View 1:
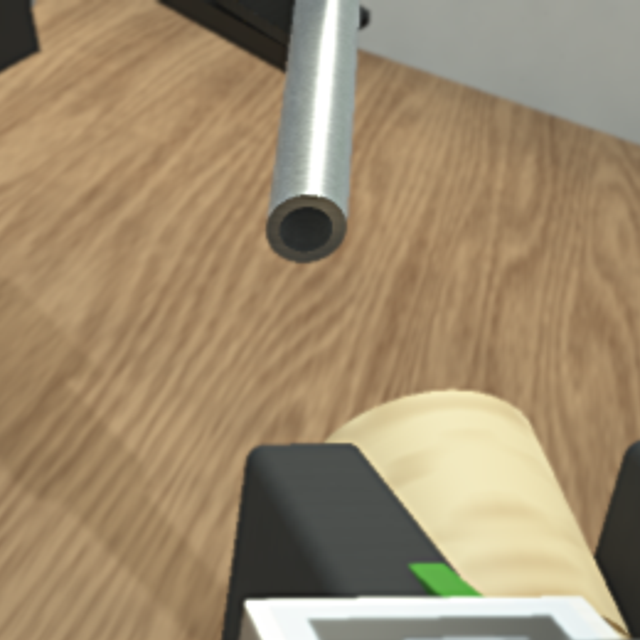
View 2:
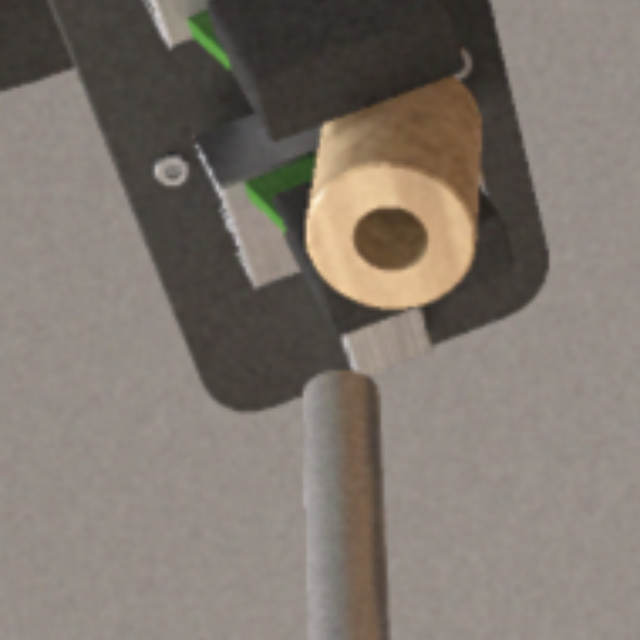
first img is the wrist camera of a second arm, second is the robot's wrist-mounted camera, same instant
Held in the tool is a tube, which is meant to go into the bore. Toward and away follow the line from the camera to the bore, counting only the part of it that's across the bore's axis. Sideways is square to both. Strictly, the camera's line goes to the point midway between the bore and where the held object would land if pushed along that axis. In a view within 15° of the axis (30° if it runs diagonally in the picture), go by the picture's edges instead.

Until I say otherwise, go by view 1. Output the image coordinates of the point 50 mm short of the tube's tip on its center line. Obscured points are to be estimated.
(326, 13)

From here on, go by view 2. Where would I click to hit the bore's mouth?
(390, 239)

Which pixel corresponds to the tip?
(341, 394)

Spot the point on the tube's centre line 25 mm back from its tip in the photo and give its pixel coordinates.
(348, 597)

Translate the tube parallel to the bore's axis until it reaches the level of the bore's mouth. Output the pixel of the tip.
(364, 222)

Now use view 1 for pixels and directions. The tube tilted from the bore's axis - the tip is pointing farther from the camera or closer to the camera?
closer

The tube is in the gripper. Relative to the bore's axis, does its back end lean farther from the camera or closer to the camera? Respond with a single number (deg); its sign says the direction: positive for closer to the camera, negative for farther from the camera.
-9

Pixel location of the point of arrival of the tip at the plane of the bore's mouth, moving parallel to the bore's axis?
(387, 454)

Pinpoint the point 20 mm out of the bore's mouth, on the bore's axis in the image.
(357, 327)

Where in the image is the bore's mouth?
(412, 474)

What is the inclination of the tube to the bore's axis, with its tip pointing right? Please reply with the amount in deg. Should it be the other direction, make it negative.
-12

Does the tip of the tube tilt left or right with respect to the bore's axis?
left

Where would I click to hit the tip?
(305, 229)

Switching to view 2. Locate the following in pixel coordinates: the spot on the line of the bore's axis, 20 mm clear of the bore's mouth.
(379, 341)

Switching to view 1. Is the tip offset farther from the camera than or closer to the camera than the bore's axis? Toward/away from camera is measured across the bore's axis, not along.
closer
